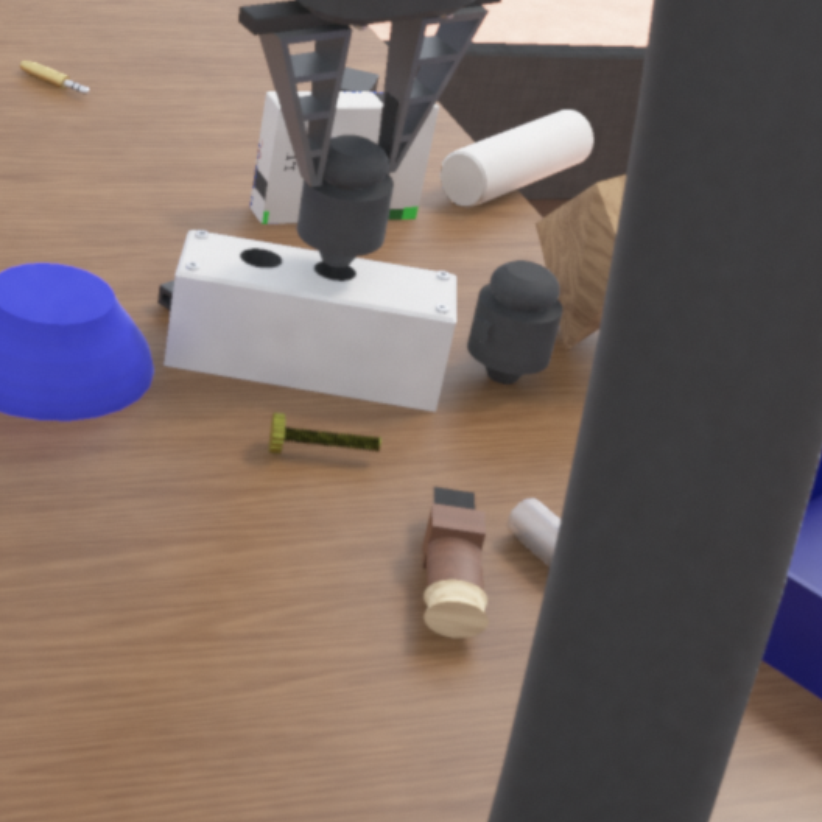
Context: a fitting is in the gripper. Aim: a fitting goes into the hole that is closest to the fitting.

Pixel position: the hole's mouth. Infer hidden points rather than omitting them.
(335, 270)

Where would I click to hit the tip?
(336, 258)

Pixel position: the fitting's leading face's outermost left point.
(321, 256)

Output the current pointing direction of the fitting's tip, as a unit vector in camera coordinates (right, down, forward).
[-0.11, 0.78, 0.61]

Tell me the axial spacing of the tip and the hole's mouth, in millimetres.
5 mm

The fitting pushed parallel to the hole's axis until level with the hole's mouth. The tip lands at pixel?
(334, 270)

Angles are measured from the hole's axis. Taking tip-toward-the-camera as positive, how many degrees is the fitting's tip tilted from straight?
-4 degrees

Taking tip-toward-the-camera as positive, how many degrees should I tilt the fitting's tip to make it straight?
4 degrees

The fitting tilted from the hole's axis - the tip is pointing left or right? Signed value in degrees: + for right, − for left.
1

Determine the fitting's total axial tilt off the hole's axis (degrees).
4 degrees
